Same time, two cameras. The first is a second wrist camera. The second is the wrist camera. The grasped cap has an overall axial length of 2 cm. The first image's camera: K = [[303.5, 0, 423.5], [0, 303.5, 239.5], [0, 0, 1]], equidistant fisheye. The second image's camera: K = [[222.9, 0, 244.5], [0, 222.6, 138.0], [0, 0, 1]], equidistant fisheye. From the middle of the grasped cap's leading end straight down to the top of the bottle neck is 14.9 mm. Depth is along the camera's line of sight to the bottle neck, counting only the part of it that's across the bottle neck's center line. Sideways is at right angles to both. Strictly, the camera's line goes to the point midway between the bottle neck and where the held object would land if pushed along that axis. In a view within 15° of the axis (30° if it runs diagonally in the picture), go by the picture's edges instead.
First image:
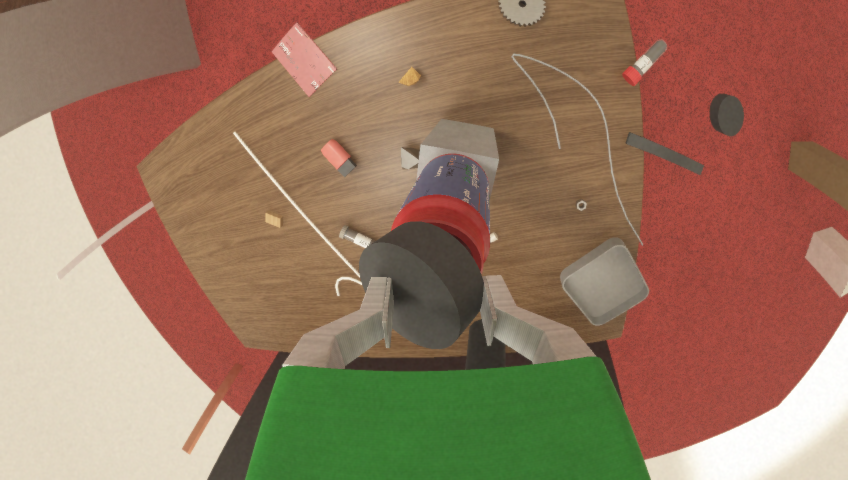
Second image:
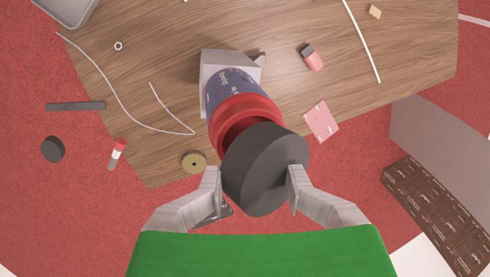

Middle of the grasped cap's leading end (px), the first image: (432, 275)
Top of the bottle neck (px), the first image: (434, 264)
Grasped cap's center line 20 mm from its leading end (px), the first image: (405, 299)
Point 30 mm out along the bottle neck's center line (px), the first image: (423, 304)
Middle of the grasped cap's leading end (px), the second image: (256, 162)
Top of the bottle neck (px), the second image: (252, 143)
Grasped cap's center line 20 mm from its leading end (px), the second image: (278, 178)
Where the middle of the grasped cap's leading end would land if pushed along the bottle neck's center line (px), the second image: (250, 149)
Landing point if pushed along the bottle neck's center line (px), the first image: (436, 257)

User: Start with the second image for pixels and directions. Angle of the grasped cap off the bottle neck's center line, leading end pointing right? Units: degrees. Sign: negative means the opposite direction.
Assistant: -25.0

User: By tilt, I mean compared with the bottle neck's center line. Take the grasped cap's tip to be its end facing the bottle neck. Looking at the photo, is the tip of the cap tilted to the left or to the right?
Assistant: To the left.

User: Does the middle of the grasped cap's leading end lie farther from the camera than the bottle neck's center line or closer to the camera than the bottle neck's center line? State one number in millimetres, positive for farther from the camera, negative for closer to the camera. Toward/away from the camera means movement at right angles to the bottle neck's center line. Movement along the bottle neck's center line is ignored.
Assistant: 4

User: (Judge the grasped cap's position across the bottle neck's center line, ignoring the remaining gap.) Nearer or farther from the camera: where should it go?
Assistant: nearer
